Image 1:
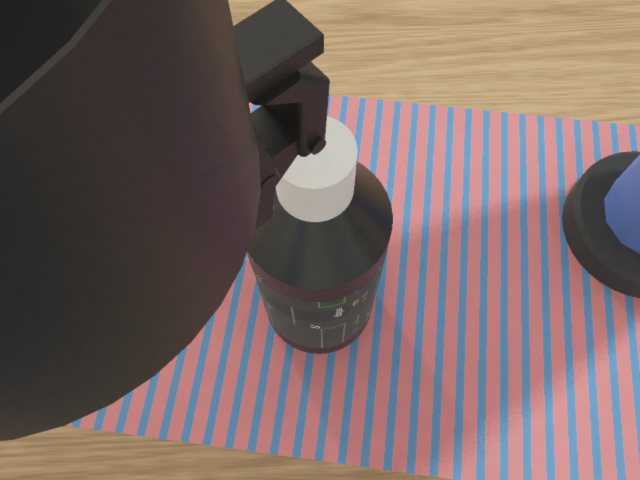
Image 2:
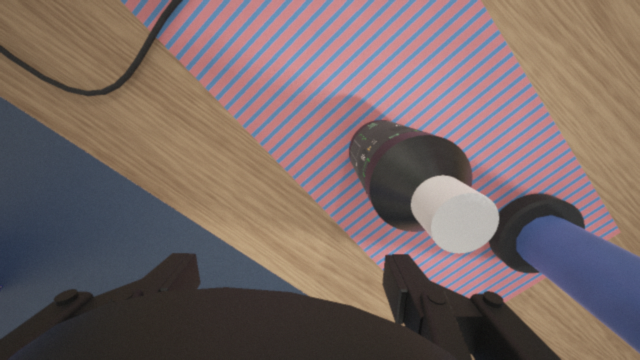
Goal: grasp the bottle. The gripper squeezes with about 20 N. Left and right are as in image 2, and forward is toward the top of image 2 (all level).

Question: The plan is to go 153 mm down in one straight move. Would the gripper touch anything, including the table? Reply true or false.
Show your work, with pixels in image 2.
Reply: Path of the gripper's tip: [291, 268] to [308, 165]
Height above the table: 178 mm to 25 mm
After 37 mm, a finger hits the bottle at [431, 230].
Answer: true
